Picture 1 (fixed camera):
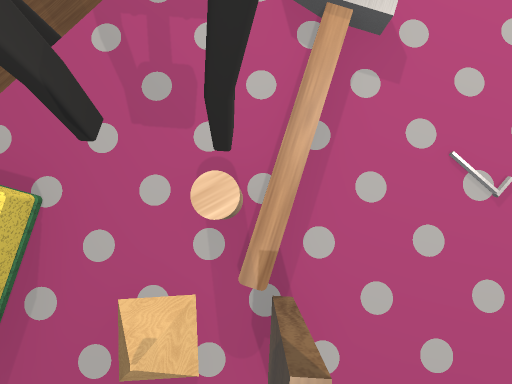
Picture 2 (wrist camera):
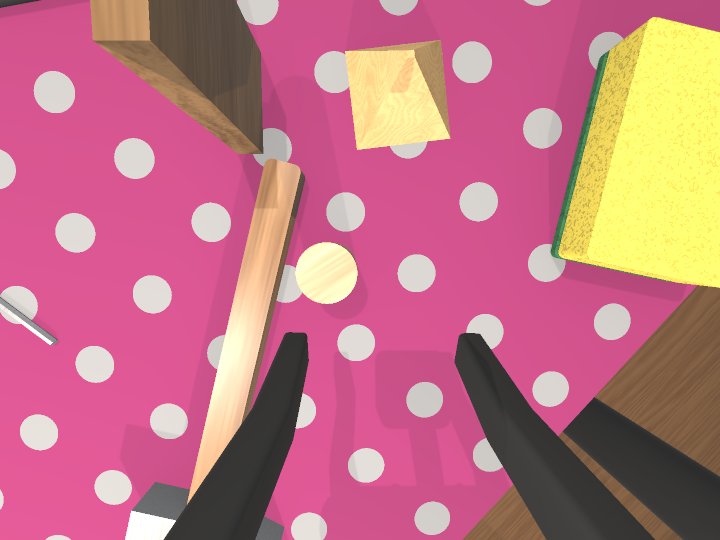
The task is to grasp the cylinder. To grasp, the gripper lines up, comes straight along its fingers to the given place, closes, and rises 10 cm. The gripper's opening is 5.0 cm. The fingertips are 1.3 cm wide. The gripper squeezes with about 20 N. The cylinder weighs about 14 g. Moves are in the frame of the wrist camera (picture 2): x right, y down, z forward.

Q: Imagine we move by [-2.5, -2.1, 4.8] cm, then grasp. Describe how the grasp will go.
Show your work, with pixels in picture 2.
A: Open fingertips: [273, 281] and [376, 282]
Their height above the table: 2.6 cm
Way in: clear.
The fingers overlap it by 1.6 cm from their tips.
Width at the pads: 2.6 cm
Once gripped, the pads press on it about 5° from head-on.
Weight: about 14 g
Center of mass: [329, 269]
The pads can hold that.
Answer: It's held firmly, and lifts cleanly.
